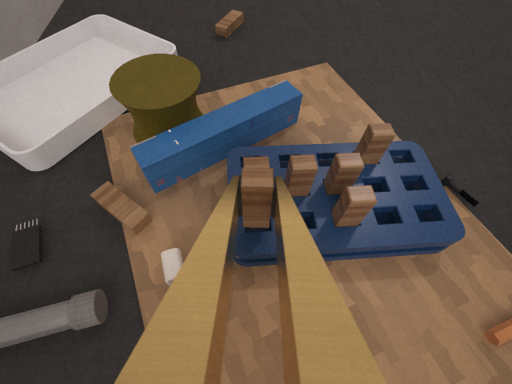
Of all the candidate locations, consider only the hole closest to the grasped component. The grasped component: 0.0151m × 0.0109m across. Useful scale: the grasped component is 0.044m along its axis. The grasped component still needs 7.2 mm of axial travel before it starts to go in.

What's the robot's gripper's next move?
Twist the grasped component 6° counterclockwise, as seen from its rear end. Move the grasped component 1.2 mm right and 2.0 mm to the far side. Then guide it straight in.
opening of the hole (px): (258,222)
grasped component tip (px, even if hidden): (256,219)
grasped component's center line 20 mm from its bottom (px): (256,202)
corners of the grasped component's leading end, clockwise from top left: (245,212), (267,213), (267,227), (244,226)
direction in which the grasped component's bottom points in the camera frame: [-0.01, 0.56, 0.83]
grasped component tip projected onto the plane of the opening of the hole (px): (255,225)
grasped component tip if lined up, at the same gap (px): (258,217)
